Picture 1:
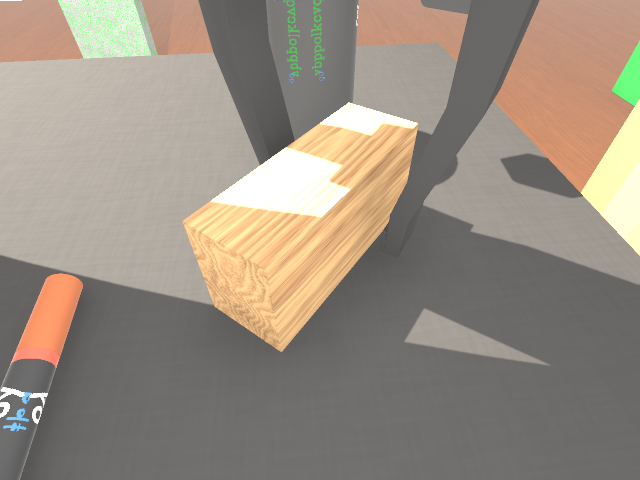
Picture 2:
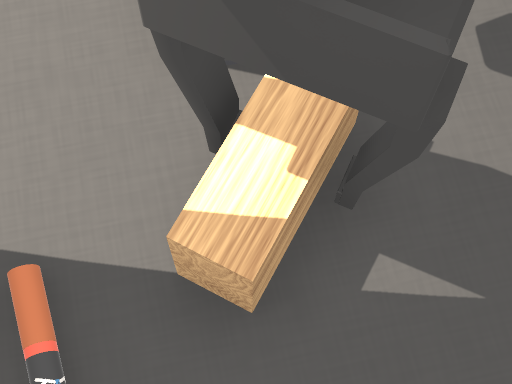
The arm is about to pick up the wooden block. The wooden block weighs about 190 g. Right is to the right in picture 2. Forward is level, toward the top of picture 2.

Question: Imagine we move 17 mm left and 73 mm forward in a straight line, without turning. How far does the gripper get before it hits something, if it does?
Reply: About 16 mm
